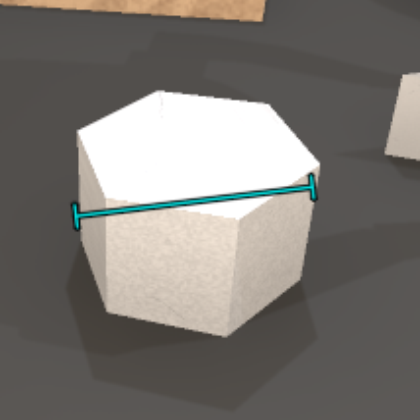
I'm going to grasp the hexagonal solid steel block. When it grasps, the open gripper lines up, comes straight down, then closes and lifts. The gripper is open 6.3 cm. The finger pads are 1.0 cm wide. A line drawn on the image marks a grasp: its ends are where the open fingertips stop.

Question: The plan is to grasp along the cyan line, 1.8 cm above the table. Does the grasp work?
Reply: Yes
